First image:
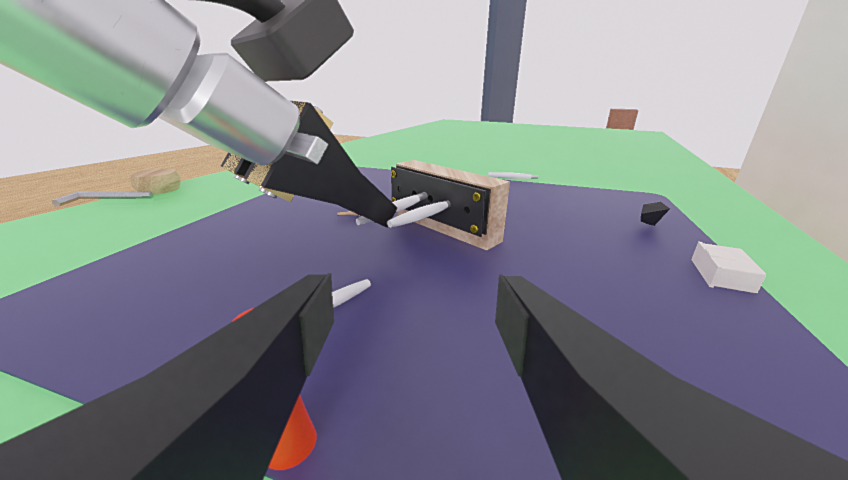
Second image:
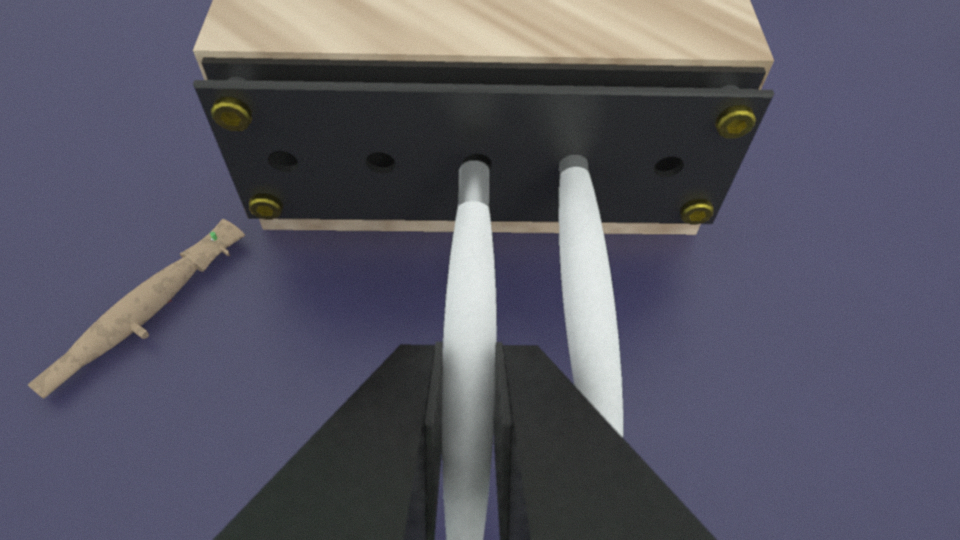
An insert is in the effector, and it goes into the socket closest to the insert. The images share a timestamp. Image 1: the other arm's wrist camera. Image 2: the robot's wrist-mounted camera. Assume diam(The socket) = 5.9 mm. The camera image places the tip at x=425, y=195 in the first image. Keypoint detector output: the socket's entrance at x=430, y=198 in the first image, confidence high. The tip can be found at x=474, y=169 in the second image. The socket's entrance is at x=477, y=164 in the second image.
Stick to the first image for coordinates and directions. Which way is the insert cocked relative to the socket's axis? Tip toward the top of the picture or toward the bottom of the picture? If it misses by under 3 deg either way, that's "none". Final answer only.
Up

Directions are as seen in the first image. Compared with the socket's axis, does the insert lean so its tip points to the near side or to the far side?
Near side

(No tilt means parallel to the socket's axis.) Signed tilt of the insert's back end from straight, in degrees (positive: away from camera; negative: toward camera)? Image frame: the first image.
+3°

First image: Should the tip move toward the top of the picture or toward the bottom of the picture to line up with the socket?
Down

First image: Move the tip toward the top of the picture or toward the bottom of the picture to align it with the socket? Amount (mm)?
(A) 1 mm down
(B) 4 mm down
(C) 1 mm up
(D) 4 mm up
B

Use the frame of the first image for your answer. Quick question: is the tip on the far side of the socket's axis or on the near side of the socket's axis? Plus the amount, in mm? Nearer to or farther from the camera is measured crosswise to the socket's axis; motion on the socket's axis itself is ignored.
1 mm to the near side

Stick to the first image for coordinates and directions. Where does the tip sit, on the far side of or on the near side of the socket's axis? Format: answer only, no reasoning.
Near side

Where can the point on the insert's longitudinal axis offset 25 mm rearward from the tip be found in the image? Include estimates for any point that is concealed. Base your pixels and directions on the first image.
x=402, y=204

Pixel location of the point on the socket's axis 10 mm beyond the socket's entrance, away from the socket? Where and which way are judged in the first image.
x=421, y=201

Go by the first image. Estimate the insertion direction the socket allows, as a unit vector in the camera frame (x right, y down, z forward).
[0.70, -0.29, 0.65]

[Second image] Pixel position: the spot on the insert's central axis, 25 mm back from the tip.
x=471, y=285

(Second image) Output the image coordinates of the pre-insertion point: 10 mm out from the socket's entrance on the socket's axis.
x=477, y=202

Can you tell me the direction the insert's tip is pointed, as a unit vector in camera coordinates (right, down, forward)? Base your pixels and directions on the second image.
[0.01, -0.86, 0.51]

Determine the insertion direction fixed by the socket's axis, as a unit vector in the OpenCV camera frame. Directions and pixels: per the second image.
[-0.01, -0.82, 0.58]

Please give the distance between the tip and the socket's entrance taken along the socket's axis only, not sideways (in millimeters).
5

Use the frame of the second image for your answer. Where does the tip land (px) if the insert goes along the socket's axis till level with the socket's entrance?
x=474, y=149

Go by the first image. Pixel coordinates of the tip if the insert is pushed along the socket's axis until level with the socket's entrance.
x=429, y=193

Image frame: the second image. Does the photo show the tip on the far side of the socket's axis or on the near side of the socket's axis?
Near side
